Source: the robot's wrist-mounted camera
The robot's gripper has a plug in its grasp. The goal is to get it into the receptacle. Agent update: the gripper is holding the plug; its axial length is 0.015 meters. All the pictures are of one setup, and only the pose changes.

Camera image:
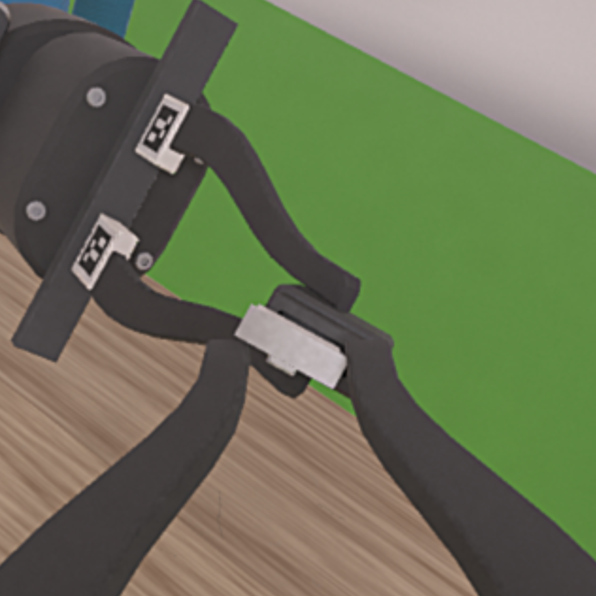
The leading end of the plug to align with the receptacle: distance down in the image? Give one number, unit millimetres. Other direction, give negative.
1.2
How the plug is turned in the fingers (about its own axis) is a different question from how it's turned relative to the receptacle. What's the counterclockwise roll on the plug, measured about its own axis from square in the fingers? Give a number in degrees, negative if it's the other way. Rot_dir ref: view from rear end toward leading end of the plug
-29
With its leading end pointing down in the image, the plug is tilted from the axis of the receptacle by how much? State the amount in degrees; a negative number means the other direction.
-2
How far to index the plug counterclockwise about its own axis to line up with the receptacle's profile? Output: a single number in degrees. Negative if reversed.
0

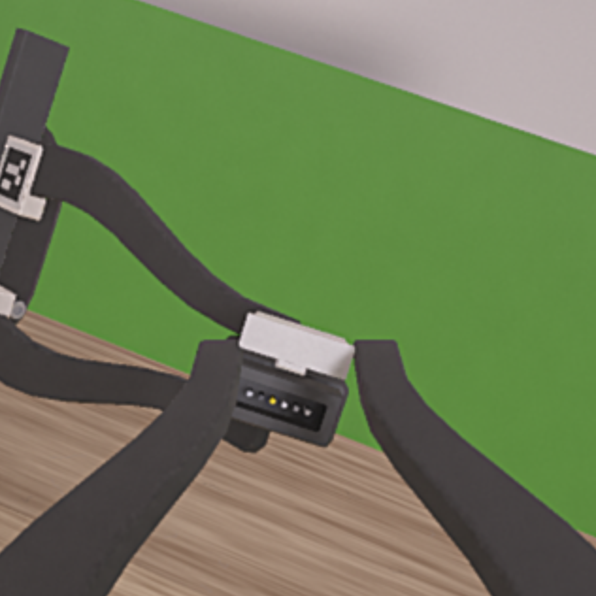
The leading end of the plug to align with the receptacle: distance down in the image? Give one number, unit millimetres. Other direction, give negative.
10.9
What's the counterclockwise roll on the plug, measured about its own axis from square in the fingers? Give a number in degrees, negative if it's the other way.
-18
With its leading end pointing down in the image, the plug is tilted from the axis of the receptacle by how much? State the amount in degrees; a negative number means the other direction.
2
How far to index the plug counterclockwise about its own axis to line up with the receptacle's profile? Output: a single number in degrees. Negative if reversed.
-1

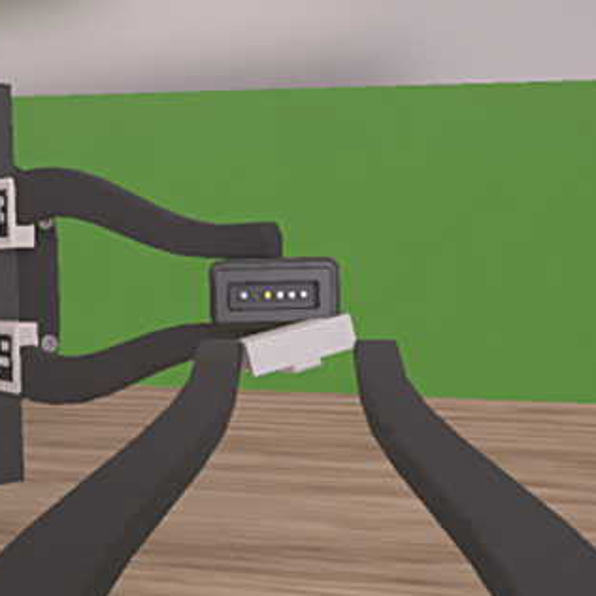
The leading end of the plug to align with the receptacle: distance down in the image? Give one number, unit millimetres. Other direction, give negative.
-7.6
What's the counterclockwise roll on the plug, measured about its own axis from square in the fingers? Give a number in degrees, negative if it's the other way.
15
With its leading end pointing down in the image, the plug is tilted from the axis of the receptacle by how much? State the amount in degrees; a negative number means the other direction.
5
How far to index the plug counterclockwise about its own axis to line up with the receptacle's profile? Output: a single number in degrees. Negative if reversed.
-13

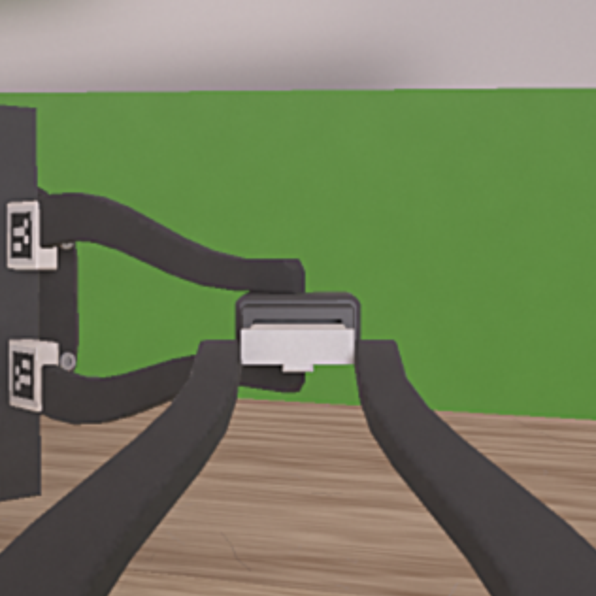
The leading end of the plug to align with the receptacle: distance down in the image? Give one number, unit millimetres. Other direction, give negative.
0.0
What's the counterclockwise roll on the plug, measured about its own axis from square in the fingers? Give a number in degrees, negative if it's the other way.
0
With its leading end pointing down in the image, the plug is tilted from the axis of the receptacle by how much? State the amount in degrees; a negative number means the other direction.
0
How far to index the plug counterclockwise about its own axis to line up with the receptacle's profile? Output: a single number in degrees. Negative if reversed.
0

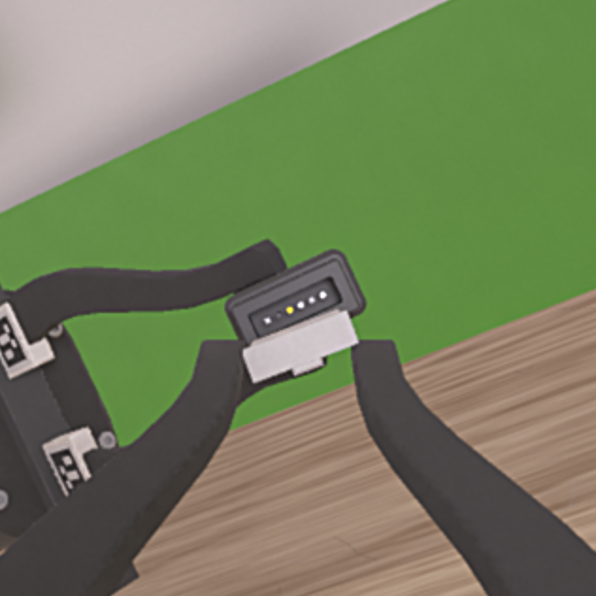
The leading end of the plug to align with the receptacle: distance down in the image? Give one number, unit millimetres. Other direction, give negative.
-4.7
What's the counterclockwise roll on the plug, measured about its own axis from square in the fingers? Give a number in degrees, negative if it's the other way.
21
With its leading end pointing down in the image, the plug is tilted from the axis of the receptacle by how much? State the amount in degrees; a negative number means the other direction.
0
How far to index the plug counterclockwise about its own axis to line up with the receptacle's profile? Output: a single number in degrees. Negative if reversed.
4
